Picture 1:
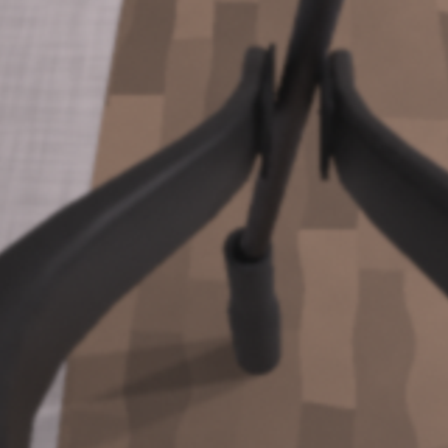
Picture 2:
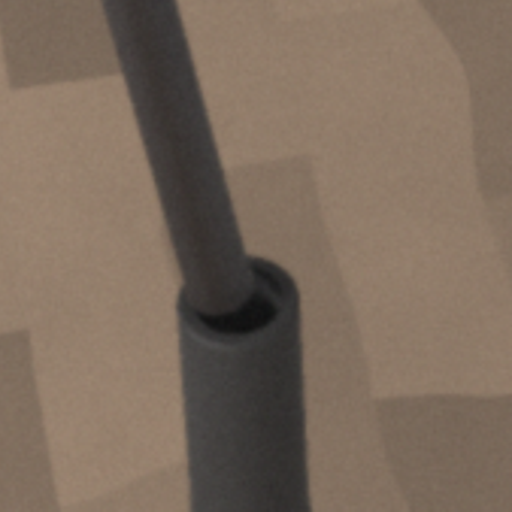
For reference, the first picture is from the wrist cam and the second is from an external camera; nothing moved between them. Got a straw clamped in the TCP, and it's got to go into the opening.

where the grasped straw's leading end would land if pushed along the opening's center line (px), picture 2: x=221, y=302

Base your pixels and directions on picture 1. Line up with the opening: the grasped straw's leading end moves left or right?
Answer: left

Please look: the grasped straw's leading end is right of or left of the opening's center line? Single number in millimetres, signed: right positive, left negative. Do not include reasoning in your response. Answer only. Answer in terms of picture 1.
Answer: 1.7
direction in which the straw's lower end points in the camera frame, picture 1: [-0.16, 0.59, 0.79]
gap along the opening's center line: 2.4 mm
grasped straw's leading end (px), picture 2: x=220, y=287
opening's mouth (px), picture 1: x=248, y=248
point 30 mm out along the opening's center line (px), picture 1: x=243, y=195
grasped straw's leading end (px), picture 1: x=254, y=244
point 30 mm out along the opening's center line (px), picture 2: x=226, y=100

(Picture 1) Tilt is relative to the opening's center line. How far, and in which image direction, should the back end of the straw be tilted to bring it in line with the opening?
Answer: 8° to the left
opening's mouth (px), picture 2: x=238, y=299
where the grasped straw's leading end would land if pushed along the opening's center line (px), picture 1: x=254, y=248
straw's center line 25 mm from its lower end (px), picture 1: x=266, y=199

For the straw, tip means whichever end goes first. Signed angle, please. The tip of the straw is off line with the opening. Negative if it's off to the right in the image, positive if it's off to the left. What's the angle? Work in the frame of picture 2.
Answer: -7°

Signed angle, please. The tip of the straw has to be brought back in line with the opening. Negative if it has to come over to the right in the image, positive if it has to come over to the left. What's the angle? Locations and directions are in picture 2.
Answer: 7°
